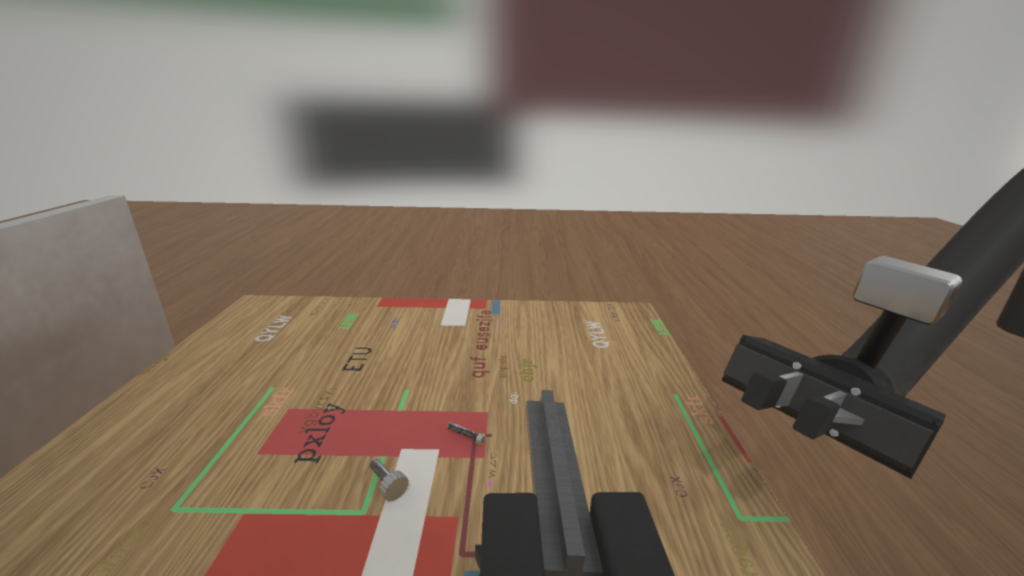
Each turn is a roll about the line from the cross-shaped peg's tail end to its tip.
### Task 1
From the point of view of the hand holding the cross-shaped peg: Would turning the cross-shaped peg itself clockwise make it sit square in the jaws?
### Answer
No
